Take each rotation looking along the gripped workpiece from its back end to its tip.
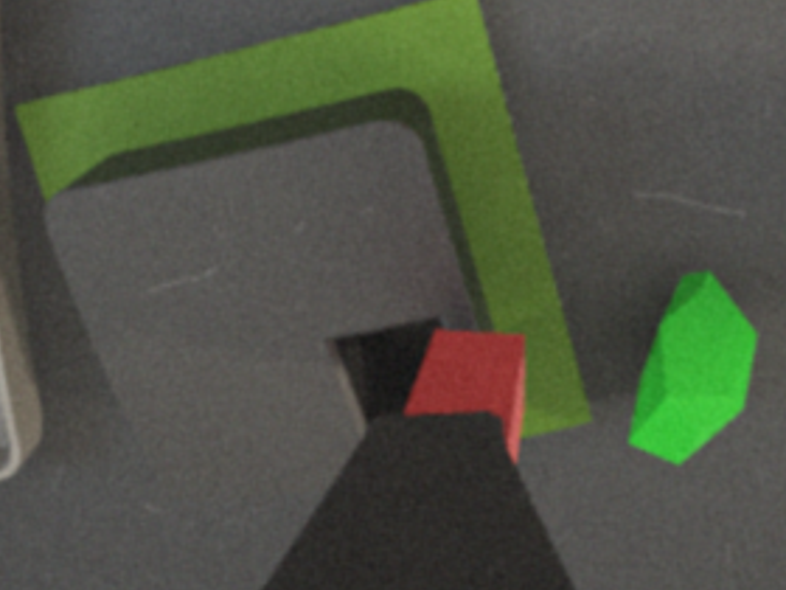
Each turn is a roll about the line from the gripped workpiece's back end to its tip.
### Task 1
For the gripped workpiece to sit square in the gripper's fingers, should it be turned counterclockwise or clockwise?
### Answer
counterclockwise
